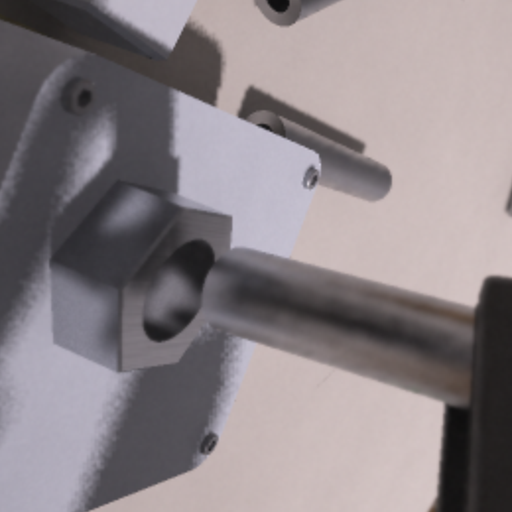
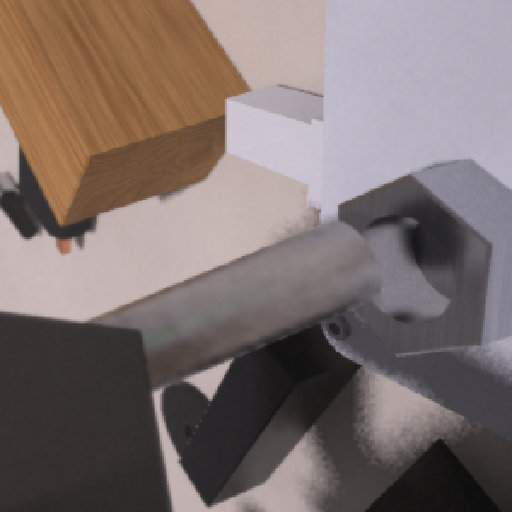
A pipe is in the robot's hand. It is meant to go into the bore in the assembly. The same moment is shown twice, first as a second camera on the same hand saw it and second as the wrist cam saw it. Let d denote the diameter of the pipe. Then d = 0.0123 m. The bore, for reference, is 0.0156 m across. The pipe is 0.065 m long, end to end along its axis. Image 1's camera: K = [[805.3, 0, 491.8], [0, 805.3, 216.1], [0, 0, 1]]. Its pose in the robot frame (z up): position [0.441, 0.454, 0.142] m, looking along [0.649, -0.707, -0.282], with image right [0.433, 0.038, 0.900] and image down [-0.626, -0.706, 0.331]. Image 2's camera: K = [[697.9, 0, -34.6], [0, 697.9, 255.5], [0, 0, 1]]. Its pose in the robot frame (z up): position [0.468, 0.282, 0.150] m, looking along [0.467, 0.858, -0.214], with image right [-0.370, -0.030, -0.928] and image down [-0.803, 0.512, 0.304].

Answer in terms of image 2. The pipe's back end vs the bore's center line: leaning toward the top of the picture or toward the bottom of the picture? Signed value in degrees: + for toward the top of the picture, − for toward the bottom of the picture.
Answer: -6.7

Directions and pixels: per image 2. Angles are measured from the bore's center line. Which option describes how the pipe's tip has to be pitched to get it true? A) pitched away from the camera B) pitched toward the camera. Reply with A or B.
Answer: A

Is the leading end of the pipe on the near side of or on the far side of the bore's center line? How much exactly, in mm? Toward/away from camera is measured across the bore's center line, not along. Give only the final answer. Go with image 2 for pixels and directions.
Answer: 1.4 mm to the far side

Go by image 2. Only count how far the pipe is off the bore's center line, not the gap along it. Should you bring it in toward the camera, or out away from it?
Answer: In toward the camera
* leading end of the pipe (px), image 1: [233, 288]
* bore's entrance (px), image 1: [180, 290]
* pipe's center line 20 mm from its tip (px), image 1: [350, 322]
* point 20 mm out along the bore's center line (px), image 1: [304, 343]
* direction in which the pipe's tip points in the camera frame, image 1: [-0.90, -0.19, 0.39]
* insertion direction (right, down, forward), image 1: [-0.92, -0.34, 0.19]
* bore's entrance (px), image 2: [401, 269]
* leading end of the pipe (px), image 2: [348, 261]
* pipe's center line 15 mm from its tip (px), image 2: [251, 301]
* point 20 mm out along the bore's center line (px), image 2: [281, 303]
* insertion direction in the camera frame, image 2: [0.94, -0.22, 0.24]
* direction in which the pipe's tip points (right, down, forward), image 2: [0.93, -0.37, 0.05]
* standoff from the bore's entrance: 6.4 mm
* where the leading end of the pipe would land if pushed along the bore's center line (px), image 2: [385, 250]
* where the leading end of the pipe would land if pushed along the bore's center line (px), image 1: [195, 272]

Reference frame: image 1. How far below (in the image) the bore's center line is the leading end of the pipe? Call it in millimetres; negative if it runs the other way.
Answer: -3.1

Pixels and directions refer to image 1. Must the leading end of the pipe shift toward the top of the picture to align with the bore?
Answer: no
